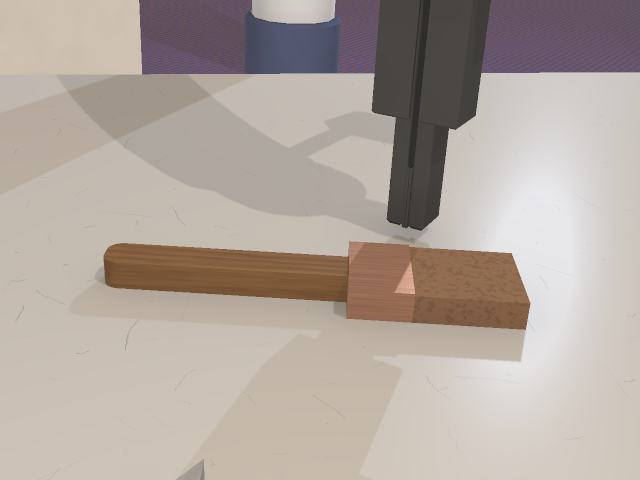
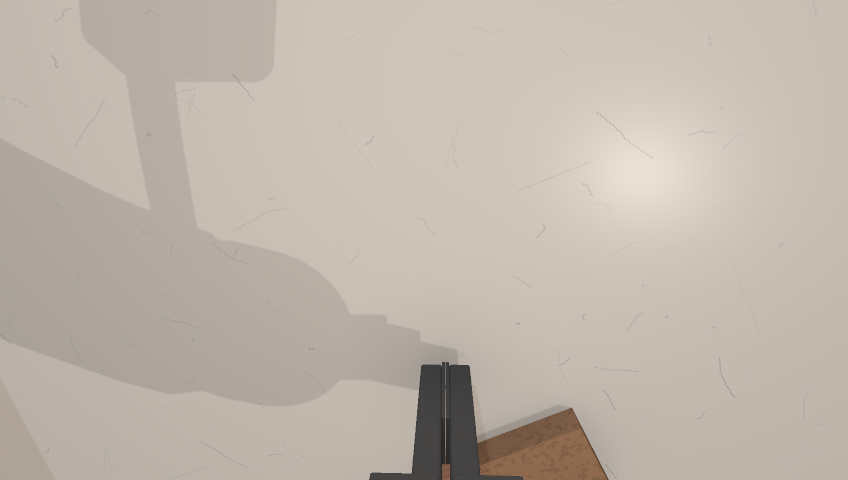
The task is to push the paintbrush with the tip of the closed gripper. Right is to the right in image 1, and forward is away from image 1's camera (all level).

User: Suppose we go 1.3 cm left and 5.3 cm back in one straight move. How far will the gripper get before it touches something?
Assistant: About 2.8 cm
